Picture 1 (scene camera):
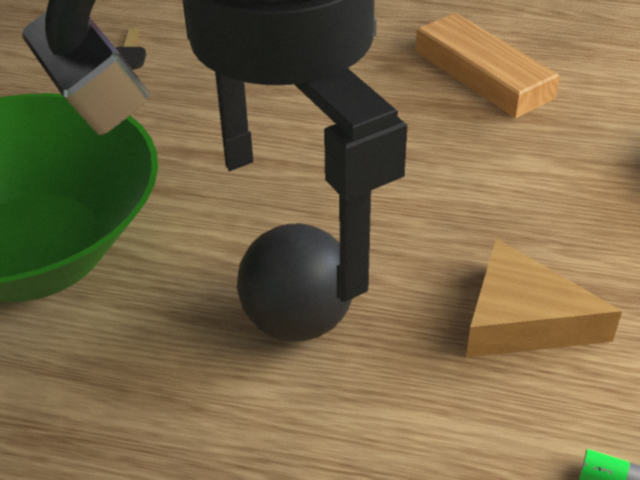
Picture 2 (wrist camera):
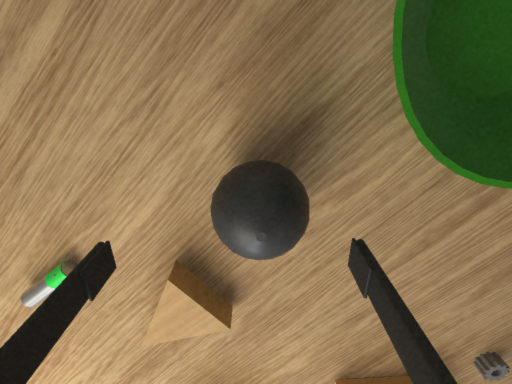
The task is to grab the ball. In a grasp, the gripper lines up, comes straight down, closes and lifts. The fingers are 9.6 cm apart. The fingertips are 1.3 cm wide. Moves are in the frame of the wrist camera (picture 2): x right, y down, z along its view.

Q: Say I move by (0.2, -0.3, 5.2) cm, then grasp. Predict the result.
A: It's held firmly, and lifts cleanly.

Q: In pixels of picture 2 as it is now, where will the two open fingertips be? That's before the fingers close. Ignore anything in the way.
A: (163, 228) and (322, 227)

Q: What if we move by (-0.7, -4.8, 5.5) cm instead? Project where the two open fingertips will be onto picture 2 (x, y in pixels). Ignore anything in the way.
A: (150, 154) and (306, 153)

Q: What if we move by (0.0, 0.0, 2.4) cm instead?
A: (139, 242) and (332, 240)

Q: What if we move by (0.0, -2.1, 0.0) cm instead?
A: (113, 203) and (349, 200)

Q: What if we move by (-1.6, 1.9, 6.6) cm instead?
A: (143, 260) and (290, 258)

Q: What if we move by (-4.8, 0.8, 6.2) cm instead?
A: (89, 244) and (240, 243)

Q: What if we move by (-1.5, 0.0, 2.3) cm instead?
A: (109, 243) and (303, 241)

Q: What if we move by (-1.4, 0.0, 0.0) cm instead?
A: (79, 254) and (316, 251)
